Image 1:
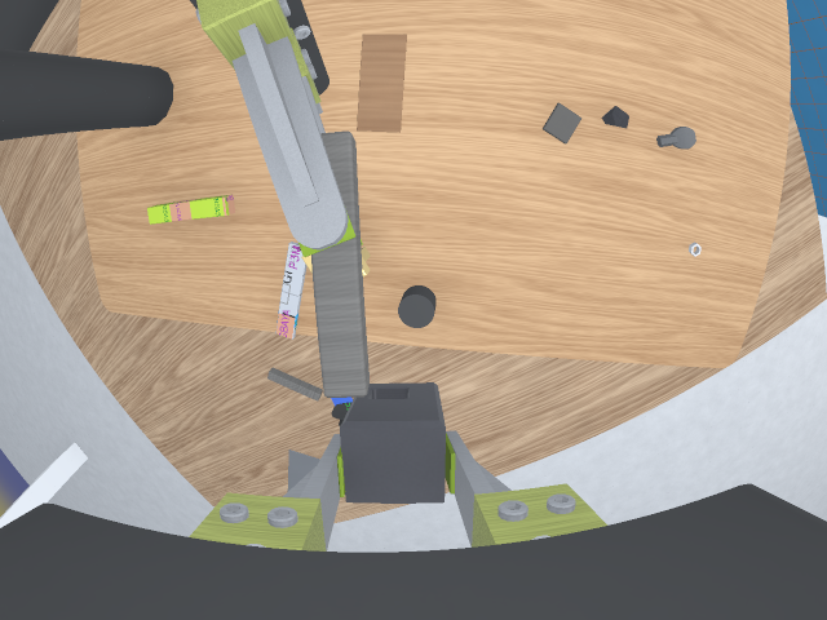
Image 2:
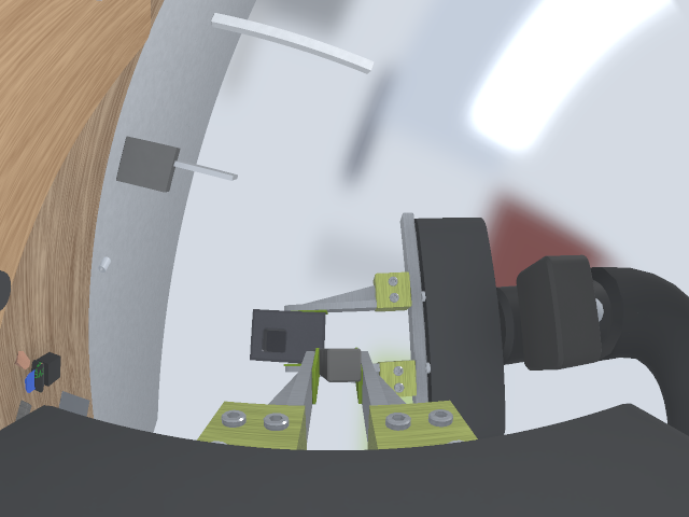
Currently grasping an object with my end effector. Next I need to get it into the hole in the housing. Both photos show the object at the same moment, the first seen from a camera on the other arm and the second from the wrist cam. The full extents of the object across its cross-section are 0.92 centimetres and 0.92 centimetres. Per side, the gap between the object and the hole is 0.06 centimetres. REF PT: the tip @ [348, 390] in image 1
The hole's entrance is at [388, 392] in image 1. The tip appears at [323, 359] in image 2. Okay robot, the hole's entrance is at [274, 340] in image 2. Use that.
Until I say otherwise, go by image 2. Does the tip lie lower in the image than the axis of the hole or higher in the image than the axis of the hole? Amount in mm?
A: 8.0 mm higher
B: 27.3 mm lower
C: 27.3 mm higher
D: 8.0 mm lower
D
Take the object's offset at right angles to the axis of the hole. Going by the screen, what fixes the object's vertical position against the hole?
Bring it higher
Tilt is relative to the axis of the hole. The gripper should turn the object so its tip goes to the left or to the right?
So the tip goes to the right.
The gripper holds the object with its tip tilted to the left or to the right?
The tip is tilted to the left.
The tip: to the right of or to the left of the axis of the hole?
Right
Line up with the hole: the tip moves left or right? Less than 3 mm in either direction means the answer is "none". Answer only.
Left
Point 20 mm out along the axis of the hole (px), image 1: [386, 321]
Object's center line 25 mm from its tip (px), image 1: [338, 276]
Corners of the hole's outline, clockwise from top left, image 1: [372, 387], [408, 387], [407, 398], [367, 398]
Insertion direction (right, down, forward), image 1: [0.03, 0.99, 0.11]
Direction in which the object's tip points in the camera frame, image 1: [0.05, 0.98, 0.20]
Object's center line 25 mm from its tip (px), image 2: [331, 361]
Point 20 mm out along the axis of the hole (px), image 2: [267, 338]
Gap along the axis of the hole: 7.7 mm
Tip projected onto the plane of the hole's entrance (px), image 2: [323, 358]
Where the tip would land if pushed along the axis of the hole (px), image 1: [350, 422]
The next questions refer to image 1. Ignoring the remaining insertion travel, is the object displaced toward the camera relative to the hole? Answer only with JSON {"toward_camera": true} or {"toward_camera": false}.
{"toward_camera": true}
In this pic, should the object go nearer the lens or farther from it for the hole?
Farther
